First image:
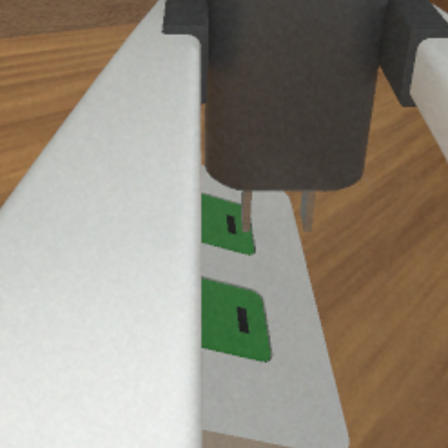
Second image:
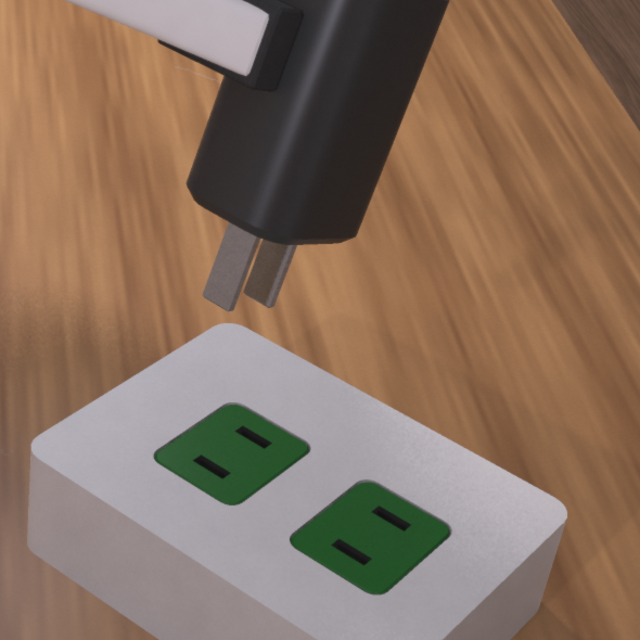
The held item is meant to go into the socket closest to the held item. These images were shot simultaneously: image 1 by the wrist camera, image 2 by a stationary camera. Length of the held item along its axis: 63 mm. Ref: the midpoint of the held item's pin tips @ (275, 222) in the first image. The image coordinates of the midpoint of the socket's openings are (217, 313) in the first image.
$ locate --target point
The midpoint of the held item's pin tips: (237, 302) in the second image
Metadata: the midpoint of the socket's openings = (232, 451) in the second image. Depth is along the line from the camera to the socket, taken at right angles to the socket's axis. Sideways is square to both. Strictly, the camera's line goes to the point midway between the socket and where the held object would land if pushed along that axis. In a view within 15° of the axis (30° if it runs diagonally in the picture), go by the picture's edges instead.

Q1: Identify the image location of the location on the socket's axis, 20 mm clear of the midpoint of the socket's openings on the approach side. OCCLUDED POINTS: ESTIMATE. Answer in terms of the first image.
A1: (252, 252)

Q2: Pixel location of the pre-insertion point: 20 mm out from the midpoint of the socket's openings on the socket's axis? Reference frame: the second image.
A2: (244, 367)

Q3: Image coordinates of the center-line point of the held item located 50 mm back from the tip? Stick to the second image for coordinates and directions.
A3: (337, 35)

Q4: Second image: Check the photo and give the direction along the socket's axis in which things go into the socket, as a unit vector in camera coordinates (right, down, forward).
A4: [-0.10, 0.79, 0.60]

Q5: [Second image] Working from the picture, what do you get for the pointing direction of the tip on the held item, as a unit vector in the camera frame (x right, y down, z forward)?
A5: [-0.33, 0.88, 0.34]

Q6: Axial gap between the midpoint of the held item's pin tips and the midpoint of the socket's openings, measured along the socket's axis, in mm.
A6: 32.2 mm

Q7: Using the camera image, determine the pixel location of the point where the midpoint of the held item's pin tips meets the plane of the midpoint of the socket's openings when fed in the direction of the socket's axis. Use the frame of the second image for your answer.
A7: (219, 441)

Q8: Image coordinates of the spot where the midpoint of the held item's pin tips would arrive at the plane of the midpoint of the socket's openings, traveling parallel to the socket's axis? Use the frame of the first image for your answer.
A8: (217, 326)

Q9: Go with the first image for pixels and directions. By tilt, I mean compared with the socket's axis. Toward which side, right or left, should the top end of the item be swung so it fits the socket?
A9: right

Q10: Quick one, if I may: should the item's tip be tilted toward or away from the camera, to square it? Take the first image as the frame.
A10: Toward

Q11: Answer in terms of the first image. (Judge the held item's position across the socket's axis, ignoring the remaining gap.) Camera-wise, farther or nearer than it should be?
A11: Nearer
